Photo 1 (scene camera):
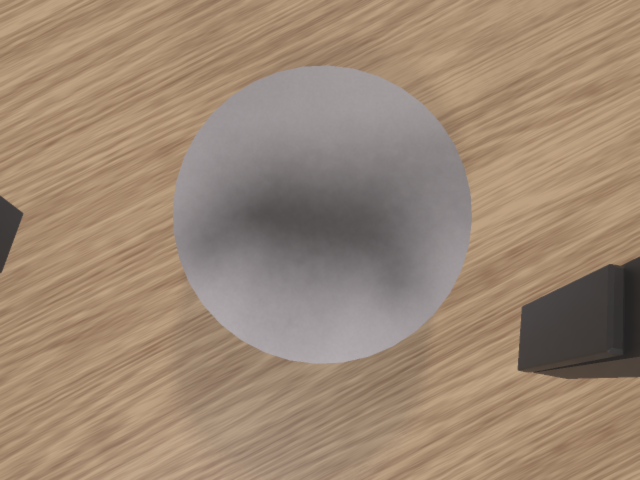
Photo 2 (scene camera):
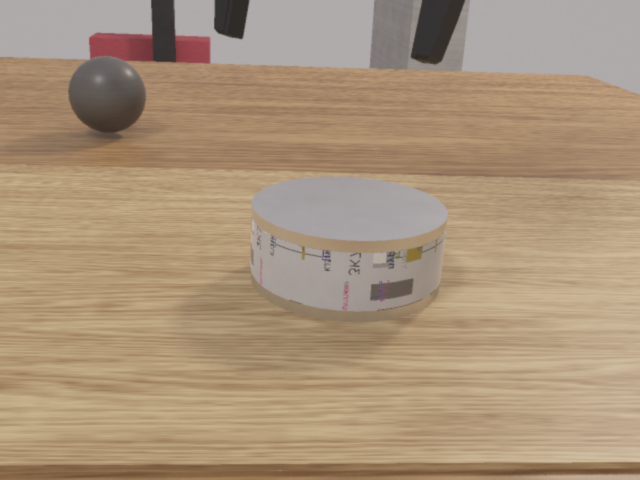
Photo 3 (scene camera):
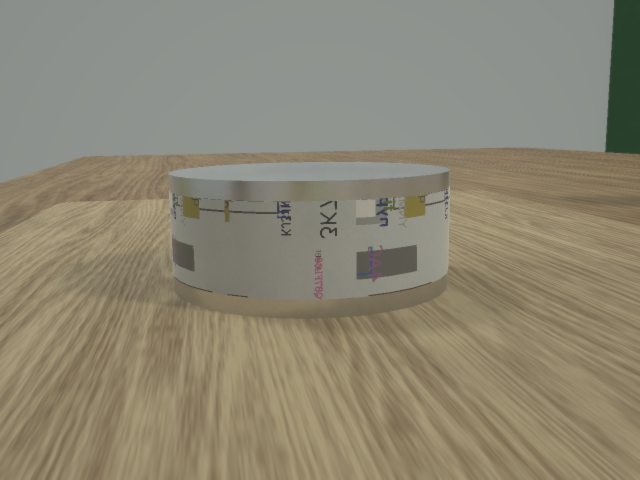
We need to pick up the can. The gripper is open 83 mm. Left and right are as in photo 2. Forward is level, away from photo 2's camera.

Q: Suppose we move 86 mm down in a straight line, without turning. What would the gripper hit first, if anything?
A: The can
